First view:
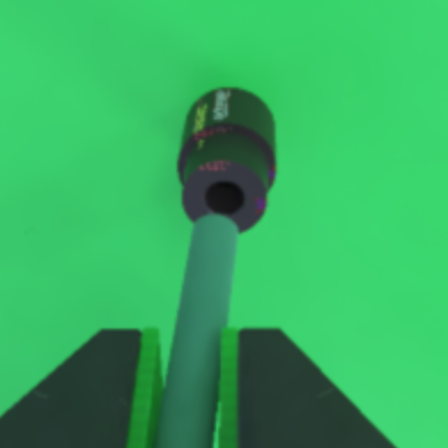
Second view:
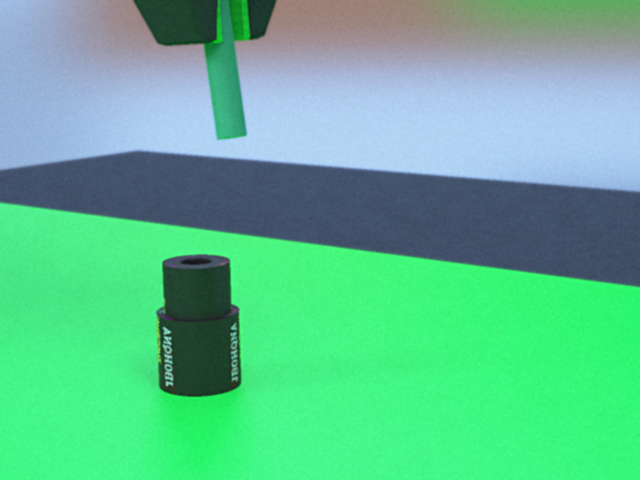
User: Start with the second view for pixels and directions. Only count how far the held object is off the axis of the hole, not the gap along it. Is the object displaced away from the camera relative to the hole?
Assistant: No

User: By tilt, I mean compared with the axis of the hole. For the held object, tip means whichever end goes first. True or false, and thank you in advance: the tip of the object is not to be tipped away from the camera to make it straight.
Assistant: False

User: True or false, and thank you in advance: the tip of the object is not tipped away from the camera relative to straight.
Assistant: True

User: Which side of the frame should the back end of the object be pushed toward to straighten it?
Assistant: Right

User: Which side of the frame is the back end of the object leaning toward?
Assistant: Left

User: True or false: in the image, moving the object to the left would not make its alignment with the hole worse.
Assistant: True

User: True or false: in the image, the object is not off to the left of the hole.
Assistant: True

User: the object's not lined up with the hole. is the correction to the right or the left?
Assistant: to the left
